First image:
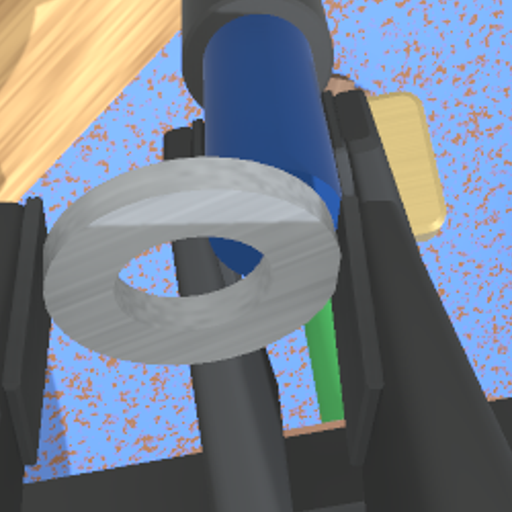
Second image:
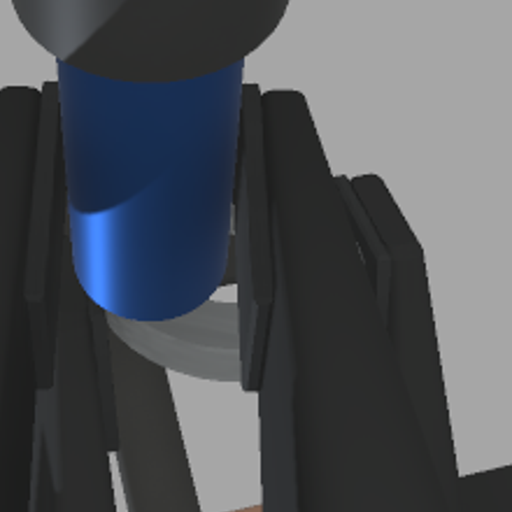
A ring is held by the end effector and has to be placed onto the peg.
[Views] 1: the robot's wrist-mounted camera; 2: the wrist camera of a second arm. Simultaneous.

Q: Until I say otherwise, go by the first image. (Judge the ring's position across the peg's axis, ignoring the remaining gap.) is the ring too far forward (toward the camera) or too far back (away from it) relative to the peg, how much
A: too far forward, 4.5 mm
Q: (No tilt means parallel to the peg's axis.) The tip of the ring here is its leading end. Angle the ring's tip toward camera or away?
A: away
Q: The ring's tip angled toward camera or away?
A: toward
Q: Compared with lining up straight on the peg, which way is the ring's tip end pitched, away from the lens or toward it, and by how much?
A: Toward the lens, 17°
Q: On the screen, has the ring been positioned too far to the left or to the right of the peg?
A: It has been positioned too far to the left.
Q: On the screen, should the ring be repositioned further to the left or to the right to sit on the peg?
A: It should be repositioned further to the right.
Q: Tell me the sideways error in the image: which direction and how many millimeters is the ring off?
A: Left, 9.3 mm
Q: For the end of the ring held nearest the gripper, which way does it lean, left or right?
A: right
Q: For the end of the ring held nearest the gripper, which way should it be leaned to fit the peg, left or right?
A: left
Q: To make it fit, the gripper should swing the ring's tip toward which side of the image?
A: Right
